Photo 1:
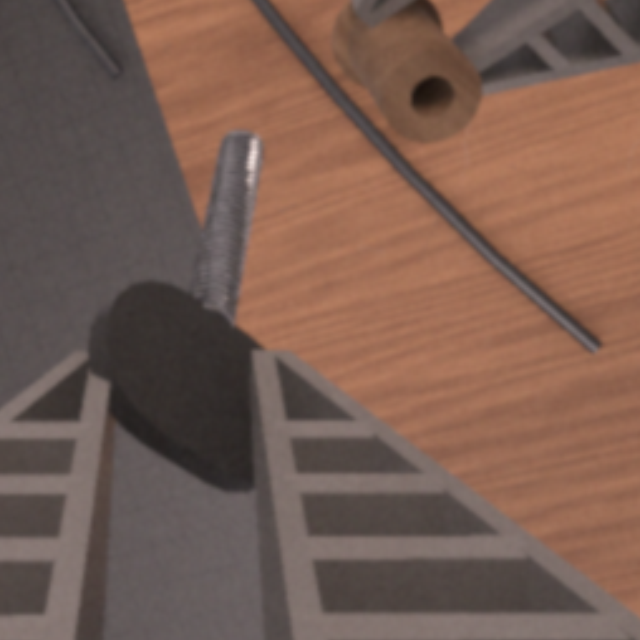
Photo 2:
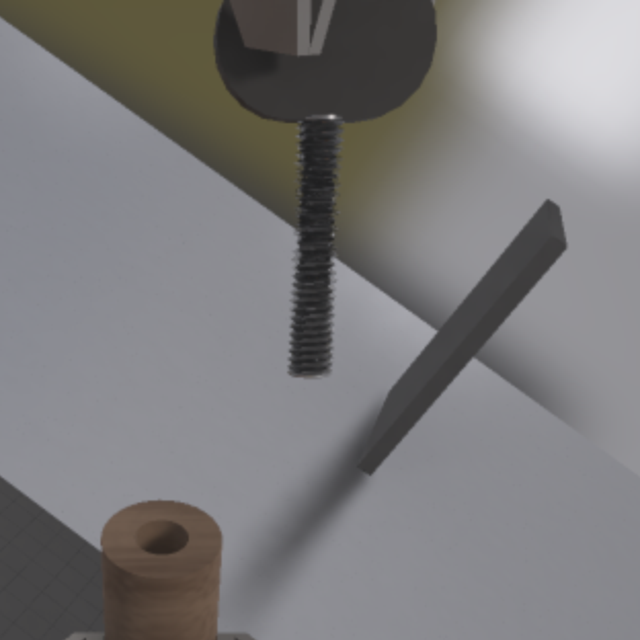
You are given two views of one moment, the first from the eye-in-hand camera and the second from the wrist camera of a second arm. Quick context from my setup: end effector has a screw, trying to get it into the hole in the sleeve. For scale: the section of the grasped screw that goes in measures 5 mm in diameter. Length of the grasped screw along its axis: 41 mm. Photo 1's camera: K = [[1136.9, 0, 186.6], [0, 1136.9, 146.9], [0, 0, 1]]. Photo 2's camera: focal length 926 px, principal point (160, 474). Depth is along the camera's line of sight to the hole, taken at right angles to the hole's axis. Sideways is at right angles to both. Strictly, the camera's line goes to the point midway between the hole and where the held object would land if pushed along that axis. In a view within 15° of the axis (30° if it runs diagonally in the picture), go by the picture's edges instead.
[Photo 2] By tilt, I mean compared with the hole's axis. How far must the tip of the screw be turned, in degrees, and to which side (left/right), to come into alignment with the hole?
3 degrees, left

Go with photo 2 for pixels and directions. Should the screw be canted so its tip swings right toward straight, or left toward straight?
Left

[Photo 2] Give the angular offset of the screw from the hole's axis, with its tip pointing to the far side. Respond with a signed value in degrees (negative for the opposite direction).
-21

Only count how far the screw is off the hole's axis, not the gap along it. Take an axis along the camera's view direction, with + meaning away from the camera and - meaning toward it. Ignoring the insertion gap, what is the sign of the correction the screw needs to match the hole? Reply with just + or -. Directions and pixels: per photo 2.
-

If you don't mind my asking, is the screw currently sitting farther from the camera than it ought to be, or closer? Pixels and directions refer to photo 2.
farther
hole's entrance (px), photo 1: (432, 96)
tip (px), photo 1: (242, 145)
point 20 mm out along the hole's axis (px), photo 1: (487, 169)
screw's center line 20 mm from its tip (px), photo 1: (217, 275)
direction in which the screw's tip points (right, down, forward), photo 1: [0.16, -0.63, 0.76]
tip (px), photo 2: (309, 374)
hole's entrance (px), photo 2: (161, 537)
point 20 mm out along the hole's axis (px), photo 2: (163, 358)
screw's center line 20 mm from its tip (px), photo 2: (317, 182)
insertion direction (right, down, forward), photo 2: [-0.01, 0.81, 0.59]
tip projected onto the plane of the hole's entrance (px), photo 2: (302, 439)
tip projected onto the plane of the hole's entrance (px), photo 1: (233, 116)
